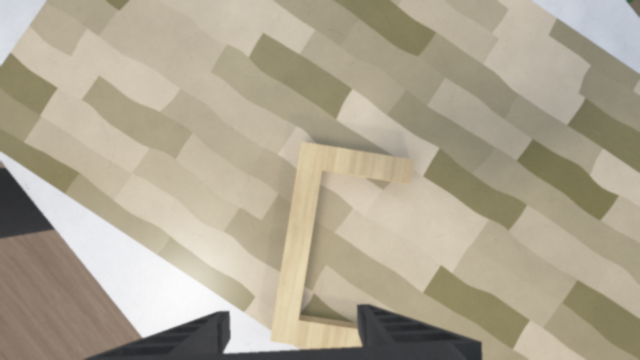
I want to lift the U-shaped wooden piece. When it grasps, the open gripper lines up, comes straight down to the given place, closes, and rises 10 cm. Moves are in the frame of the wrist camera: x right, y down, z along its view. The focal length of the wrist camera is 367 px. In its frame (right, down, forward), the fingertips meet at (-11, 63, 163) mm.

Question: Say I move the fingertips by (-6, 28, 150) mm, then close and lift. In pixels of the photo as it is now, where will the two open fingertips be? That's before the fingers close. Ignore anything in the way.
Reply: (266, 288) and (332, 285)

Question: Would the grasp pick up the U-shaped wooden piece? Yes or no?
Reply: Yes

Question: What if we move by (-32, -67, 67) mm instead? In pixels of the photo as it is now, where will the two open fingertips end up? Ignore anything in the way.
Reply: (205, 174) and (294, 171)

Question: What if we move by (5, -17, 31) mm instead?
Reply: (254, 268) and (360, 263)

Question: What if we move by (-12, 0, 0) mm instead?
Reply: (204, 324) and (330, 318)
